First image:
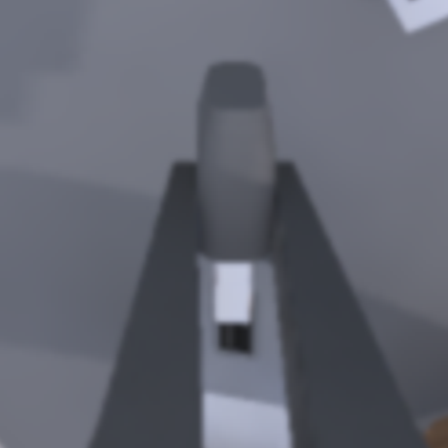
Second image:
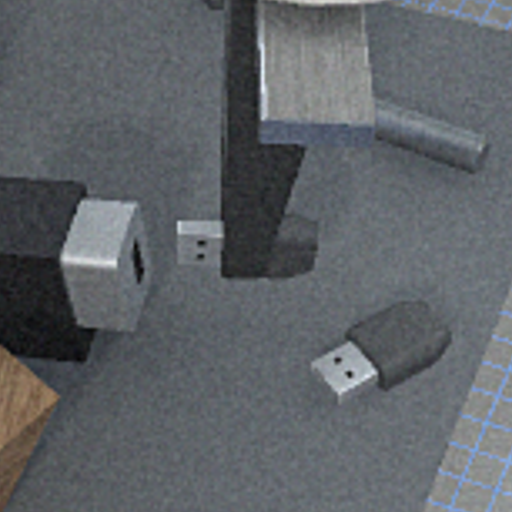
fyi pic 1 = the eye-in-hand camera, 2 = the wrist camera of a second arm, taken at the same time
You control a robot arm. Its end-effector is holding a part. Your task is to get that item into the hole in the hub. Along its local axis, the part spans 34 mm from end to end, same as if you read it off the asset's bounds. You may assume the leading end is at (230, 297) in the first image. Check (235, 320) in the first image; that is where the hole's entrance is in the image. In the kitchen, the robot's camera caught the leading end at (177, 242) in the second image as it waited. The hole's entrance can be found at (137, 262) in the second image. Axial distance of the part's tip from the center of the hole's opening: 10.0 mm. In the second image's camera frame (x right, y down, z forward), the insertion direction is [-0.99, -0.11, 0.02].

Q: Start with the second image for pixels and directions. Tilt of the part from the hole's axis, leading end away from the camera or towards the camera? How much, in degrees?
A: 16 degrees towards

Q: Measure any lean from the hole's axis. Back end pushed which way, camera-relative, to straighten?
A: Toward the camera.

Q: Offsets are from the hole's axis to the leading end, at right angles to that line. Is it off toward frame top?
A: Yes

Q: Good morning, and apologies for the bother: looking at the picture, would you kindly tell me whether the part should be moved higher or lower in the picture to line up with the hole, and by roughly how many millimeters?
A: Lower, by 5.8 mm

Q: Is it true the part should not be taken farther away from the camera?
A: No

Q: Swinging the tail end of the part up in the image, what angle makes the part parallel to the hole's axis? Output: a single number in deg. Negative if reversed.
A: -4

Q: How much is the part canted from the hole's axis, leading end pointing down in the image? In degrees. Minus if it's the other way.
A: 4
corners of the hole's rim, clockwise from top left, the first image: (219, 286), (252, 293), (252, 356), (218, 349)
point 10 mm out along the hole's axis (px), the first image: (253, 276)
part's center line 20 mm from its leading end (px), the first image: (233, 177)
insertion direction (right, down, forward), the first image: [-0.20, 0.72, 0.66]
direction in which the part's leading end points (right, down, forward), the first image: [0.02, 0.85, 0.53]
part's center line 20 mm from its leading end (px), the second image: (258, 245)
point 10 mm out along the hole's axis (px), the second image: (176, 266)
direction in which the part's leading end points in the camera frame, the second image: [-0.97, -0.01, -0.25]
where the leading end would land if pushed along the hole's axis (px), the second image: (138, 239)
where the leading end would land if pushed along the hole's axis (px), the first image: (213, 341)

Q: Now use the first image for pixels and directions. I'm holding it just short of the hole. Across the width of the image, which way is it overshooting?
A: To the left.

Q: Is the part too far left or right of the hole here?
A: left
